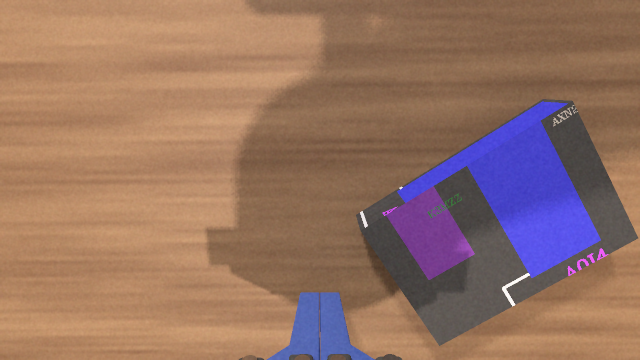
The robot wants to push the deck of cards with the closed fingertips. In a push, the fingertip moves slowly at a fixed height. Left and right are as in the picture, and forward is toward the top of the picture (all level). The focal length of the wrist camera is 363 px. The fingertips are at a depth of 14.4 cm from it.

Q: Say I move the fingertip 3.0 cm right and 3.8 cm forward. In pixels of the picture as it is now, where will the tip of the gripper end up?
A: (401, 217)

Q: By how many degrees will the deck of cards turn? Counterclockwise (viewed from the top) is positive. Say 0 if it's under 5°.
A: -20

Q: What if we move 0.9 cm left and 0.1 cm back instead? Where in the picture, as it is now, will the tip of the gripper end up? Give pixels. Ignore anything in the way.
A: (296, 309)

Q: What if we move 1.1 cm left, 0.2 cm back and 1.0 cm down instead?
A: (294, 297)
